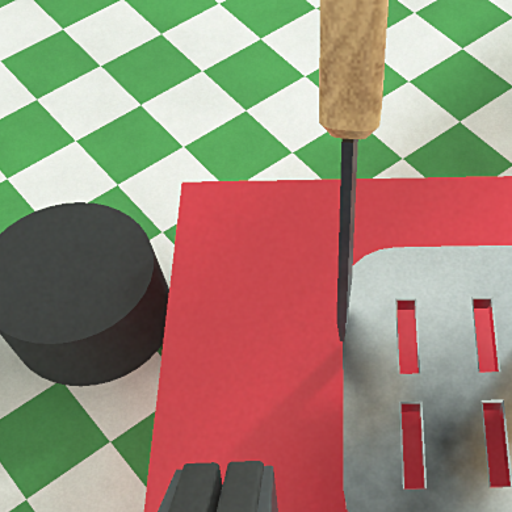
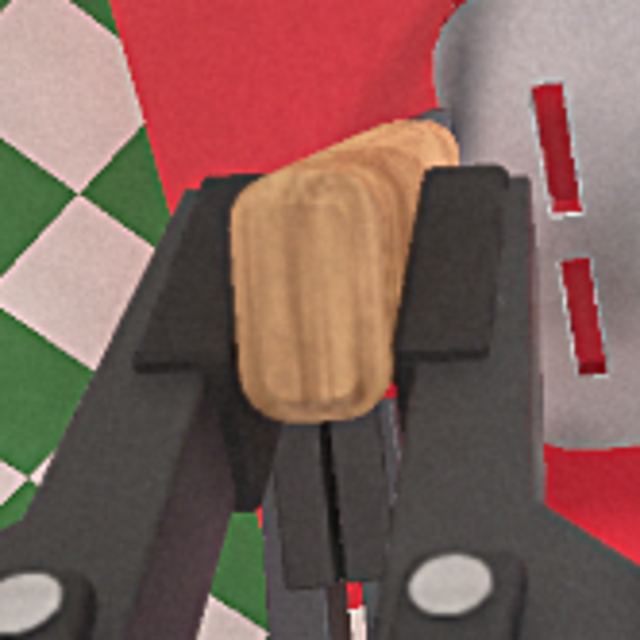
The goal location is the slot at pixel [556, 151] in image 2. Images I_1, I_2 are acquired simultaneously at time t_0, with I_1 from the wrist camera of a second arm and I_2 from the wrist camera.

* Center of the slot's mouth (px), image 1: (407, 334)
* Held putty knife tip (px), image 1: (343, 332)
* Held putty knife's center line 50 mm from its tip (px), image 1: (352, 78)
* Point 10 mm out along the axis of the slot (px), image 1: (409, 307)
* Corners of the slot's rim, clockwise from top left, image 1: (396, 299), (414, 298), (418, 372), (399, 372)
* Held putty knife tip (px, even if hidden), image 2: (450, 169)
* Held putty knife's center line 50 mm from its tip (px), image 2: (405, 210)
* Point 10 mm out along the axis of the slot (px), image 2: (553, 188)
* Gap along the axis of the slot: 1.6 mm
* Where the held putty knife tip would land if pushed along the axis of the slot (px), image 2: (451, 163)
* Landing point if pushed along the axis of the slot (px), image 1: (343, 336)

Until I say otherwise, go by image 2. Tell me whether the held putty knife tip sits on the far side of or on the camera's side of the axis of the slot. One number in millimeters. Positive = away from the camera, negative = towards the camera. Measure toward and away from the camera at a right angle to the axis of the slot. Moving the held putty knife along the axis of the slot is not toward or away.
+4.0

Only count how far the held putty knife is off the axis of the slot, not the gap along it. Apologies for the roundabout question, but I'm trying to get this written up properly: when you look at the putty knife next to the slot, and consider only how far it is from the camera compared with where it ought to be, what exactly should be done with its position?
Move it closer to the camera

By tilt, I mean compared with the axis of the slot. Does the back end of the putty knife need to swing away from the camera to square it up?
Yes

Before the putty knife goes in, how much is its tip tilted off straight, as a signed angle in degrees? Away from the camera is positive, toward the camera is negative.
+23°

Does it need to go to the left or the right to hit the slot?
right

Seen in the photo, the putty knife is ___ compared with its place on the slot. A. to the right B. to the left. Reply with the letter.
B

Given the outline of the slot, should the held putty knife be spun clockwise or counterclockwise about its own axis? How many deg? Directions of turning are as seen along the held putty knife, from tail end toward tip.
Counterclockwise, 5 deg

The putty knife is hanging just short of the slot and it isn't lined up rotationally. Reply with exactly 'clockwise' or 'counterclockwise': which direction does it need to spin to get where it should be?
counterclockwise

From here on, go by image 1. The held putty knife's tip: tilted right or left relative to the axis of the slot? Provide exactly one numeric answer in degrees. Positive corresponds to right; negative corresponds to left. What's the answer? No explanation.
-3

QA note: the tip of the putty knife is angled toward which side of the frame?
Left
